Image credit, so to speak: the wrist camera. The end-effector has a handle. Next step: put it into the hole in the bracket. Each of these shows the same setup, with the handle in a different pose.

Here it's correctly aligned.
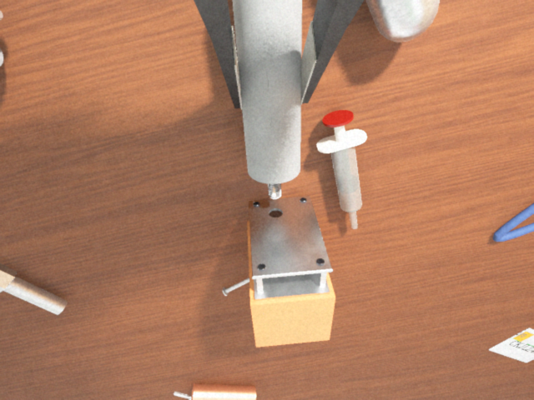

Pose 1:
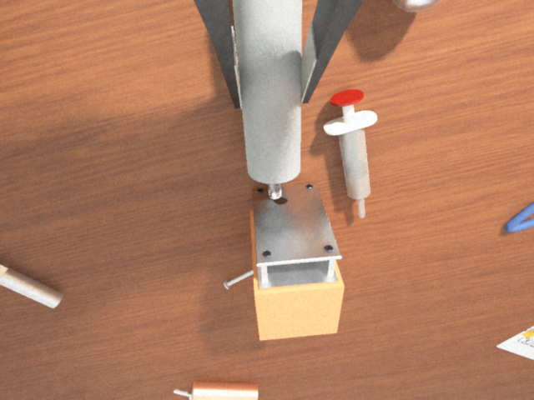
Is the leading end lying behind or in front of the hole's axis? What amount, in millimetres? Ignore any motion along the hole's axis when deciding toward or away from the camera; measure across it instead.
Behind, 2.1 mm
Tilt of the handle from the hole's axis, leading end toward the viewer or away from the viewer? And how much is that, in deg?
0°
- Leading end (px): (275, 195)
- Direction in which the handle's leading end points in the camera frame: [0.05, 0.79, 0.61]
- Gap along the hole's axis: 2.0 mm

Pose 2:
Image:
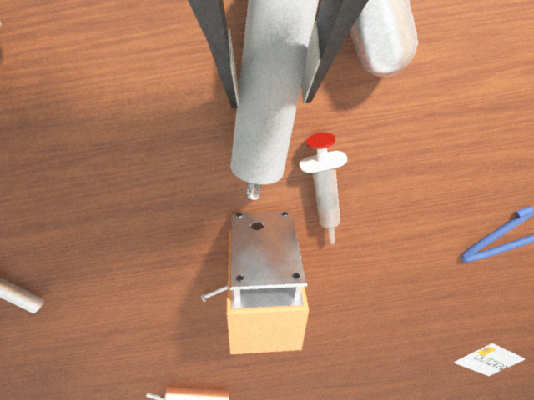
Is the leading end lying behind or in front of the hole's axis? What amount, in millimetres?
In front, 2.2 mm
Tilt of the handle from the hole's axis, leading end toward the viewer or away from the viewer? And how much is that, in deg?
0°
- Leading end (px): (253, 195)
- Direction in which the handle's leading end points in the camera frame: [-0.15, 0.79, 0.59]
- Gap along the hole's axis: 26.9 mm

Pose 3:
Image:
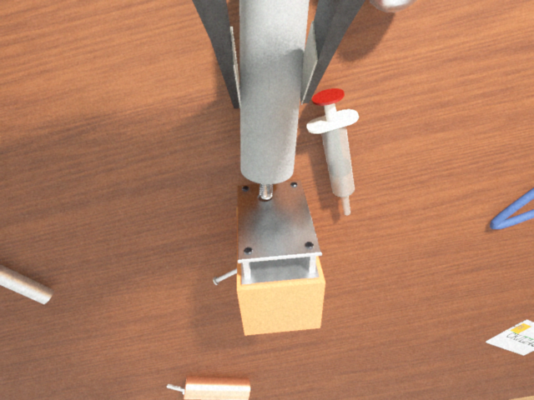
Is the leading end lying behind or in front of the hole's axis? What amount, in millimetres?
In front, 1.2 mm
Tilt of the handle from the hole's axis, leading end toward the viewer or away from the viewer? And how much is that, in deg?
0°
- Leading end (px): (265, 195)
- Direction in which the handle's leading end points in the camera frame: [-0.04, 0.79, 0.61]
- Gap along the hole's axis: 2.3 mm

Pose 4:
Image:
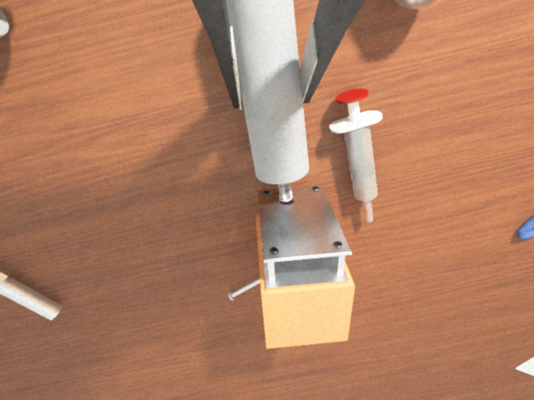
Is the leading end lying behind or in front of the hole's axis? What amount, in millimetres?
In front, 0.3 mm
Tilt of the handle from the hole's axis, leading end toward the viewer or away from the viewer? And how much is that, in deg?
Away, 1°
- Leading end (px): (286, 198)
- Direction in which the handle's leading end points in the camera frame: [0.15, 0.82, 0.55]
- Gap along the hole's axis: 2.1 mm

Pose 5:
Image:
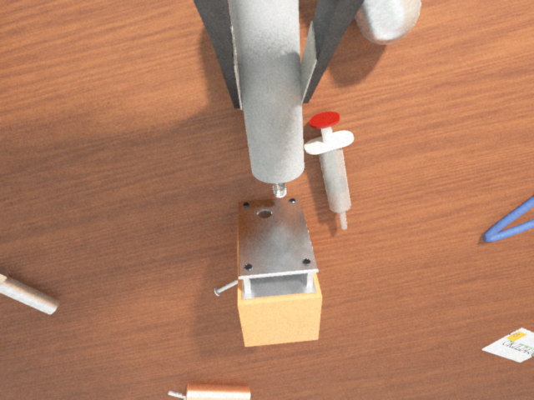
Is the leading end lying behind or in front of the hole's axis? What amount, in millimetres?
Behind, 0.2 mm
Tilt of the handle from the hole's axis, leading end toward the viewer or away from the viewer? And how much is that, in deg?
Away, 1°
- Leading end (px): (280, 193)
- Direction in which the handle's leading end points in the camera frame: [0.09, 0.77, 0.63]
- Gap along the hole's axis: 15.6 mm

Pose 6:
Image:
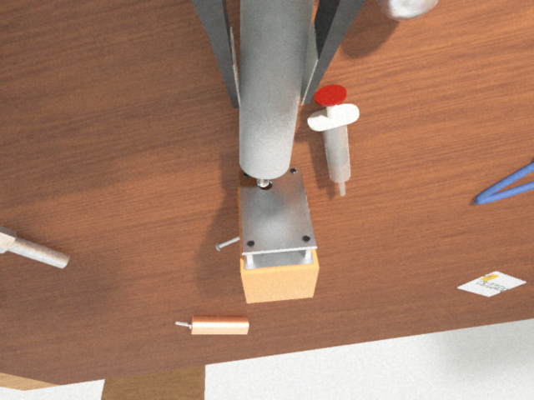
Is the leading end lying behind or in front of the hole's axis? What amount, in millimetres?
In front, 0.1 mm
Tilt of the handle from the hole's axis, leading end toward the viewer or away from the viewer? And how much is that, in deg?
0°
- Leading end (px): (262, 182)
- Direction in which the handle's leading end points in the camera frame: [-0.06, 0.63, 0.77]
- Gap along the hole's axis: 2.7 mm

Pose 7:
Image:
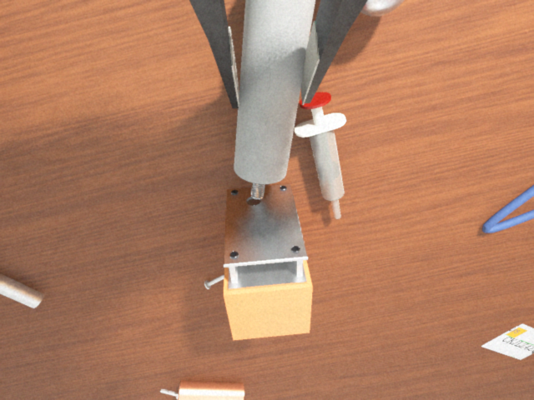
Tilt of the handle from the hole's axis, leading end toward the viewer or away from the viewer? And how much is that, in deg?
0°
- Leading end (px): (257, 195)
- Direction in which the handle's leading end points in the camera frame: [-0.11, 0.79, 0.60]
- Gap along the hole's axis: 3.9 mm
